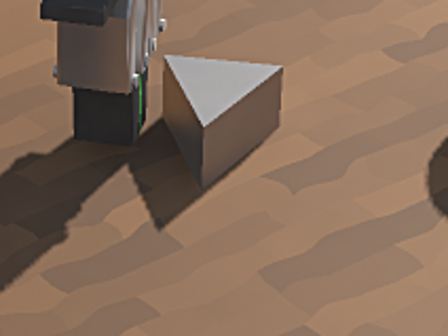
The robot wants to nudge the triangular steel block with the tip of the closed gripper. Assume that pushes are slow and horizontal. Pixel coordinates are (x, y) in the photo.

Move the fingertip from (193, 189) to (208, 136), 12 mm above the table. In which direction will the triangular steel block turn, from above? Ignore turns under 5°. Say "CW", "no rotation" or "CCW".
no rotation
